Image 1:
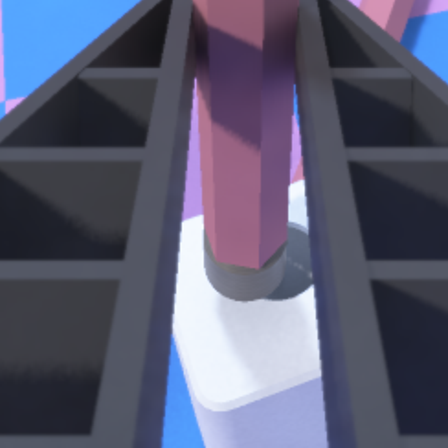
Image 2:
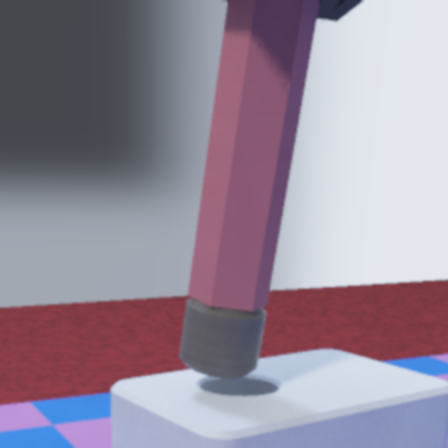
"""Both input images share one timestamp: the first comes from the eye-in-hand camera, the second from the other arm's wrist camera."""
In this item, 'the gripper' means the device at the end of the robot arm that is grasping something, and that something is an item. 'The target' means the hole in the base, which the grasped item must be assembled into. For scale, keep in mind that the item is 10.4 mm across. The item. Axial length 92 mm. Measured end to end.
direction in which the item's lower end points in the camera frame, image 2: [-0.14, 0.92, 0.37]
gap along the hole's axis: 3 mm
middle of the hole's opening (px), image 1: (278, 260)
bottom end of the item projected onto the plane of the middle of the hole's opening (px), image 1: (247, 280)
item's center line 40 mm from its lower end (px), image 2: (268, 37)
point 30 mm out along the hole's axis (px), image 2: (246, 155)
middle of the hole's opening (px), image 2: (239, 384)
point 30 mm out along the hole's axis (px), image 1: (256, 116)

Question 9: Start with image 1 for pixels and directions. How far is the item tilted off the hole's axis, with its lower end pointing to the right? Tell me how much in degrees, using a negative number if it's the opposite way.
-5

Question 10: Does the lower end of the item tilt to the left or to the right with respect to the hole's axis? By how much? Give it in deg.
left, 5°

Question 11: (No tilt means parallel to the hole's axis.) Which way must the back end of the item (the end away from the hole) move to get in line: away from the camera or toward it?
Away from the camera

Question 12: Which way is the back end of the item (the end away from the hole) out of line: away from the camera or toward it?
Toward it
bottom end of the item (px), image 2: (217, 367)
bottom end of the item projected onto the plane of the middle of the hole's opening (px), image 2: (216, 391)
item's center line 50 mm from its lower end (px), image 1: (244, 29)
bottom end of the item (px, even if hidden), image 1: (244, 266)

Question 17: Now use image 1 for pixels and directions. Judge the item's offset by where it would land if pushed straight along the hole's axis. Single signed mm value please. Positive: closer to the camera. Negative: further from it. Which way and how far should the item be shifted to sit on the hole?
-2

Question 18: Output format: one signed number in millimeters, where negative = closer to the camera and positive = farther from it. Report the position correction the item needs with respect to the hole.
2

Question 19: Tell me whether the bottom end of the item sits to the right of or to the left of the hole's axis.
left

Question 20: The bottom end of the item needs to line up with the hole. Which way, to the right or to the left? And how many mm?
right, 4 mm

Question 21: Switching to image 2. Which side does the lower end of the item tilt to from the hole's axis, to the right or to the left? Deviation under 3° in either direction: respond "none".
left

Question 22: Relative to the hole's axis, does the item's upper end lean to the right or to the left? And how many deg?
right, 7°
